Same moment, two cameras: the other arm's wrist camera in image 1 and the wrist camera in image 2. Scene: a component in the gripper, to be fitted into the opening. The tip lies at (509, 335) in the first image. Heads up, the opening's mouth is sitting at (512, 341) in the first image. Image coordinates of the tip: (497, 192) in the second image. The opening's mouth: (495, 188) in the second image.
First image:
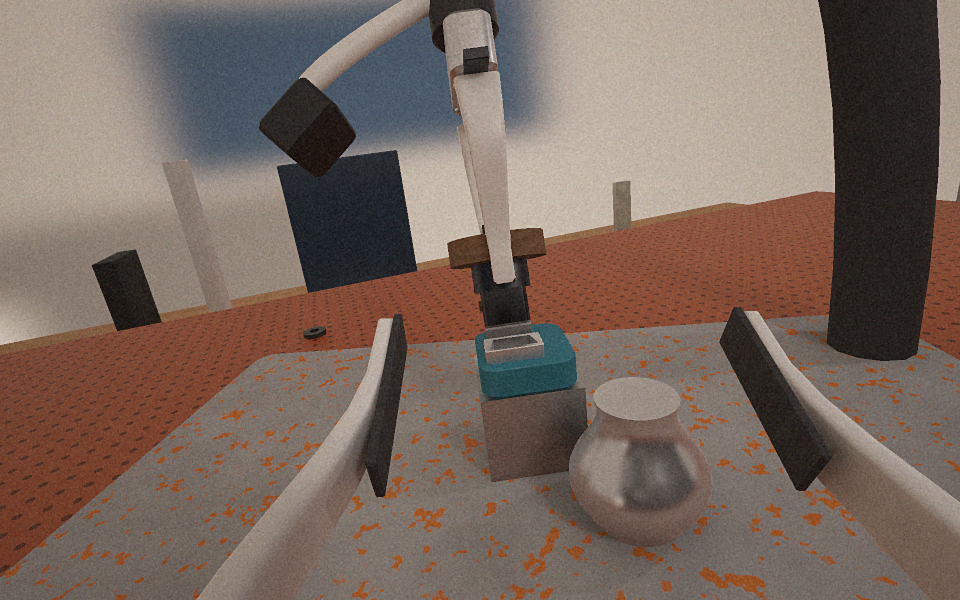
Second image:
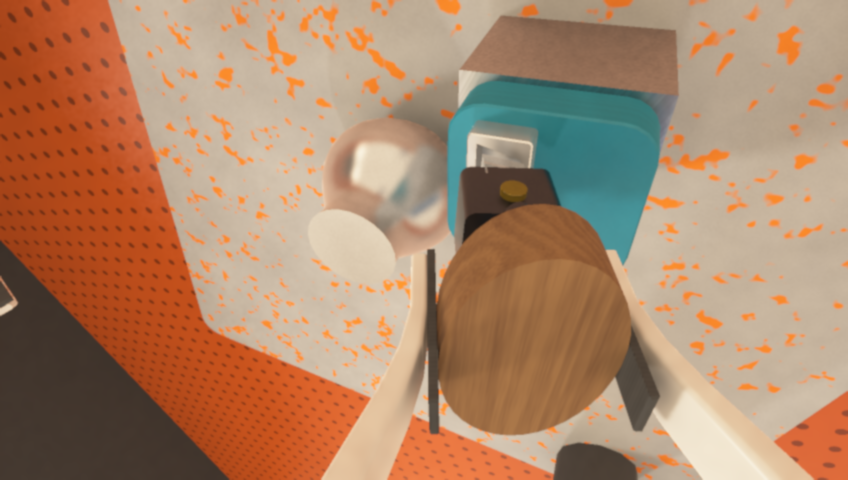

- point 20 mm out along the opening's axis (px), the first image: (509, 310)
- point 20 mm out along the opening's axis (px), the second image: (477, 229)
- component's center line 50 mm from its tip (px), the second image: (523, 327)
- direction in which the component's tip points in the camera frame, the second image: [0.00, -0.65, 0.76]
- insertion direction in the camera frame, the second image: [0.34, -0.62, 0.70]
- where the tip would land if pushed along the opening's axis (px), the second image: (500, 185)
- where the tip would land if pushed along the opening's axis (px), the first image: (509, 341)
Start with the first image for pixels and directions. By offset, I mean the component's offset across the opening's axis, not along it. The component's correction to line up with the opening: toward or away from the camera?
Toward
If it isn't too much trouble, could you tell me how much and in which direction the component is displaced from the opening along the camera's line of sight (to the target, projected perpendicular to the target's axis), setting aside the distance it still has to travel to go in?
1.3 mm away from the camera
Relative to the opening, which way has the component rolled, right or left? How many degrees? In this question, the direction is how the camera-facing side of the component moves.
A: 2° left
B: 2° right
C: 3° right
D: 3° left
D
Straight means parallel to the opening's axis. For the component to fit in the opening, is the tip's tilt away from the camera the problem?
No
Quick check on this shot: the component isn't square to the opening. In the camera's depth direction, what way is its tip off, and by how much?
Toward the camera, 20°
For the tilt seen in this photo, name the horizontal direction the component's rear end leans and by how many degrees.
Left, 2°
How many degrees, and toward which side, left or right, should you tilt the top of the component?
2 degrees, right
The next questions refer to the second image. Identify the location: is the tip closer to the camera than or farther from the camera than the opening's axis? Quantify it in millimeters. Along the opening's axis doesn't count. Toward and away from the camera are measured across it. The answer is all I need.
closer, 1.9 mm
